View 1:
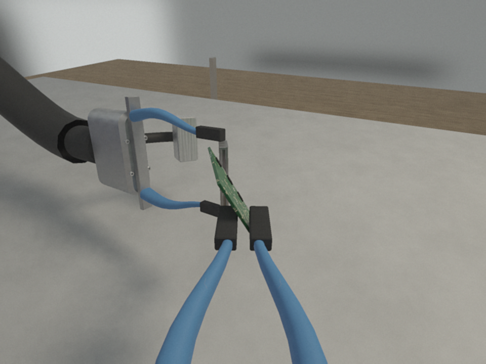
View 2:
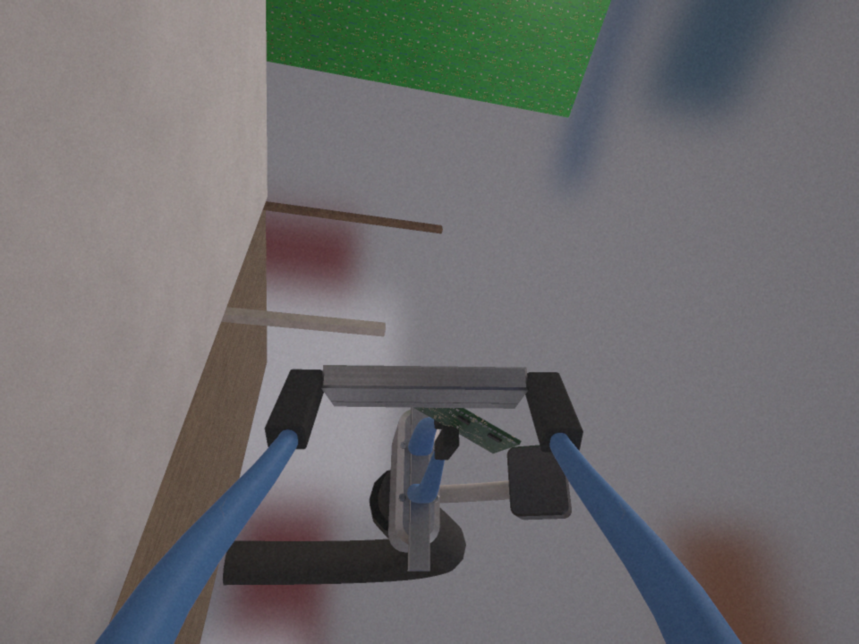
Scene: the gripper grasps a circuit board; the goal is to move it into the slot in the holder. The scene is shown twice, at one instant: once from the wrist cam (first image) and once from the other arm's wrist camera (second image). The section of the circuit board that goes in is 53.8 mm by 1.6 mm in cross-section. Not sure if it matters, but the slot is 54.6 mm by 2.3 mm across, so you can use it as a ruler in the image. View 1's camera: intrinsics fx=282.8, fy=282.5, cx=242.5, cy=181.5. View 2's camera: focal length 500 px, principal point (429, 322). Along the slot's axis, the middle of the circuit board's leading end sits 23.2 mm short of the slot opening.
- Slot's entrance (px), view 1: (224, 184)
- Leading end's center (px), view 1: (229, 179)
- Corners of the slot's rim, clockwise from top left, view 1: (222, 150), (225, 150), (226, 215), (223, 215)
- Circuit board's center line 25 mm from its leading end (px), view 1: (234, 194)
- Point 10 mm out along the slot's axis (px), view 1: (224, 189)
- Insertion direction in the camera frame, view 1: [-0.10, -0.35, 0.93]
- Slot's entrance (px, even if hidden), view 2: (424, 397)
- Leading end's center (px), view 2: (456, 406)
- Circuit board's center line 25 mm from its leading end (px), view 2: (451, 414)
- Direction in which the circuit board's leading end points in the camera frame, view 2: [0.04, -0.30, -0.95]
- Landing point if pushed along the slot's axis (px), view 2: (461, 390)
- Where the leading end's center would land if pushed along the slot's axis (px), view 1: (227, 169)
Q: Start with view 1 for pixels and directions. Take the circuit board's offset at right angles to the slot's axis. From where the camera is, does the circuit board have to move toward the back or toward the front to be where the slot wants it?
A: back
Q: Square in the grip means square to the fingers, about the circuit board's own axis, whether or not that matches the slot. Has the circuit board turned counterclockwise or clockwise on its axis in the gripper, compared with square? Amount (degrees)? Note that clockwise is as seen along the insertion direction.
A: 29 deg counterclockwise
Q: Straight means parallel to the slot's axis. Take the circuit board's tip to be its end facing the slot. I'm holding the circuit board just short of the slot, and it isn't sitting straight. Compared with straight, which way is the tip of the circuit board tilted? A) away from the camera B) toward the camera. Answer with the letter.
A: B
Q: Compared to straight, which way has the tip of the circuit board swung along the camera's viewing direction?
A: Toward the camera
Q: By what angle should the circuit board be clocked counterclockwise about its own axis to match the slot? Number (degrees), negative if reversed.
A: -29
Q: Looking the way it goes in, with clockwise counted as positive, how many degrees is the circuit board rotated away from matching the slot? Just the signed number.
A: -29
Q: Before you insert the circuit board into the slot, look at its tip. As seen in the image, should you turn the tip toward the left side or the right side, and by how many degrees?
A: The right side, 5 degrees
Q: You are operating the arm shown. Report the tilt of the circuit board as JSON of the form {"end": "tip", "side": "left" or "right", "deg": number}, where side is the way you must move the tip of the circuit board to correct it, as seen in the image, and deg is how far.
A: {"end": "tip", "side": "right", "deg": 5}
